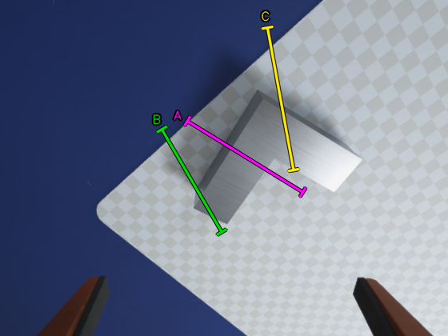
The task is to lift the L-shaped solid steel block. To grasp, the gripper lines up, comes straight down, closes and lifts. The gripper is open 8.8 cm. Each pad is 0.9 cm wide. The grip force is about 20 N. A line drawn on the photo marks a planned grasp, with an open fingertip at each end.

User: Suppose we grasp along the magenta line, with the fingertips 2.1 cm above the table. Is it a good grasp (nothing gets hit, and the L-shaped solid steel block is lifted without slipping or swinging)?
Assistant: Yes
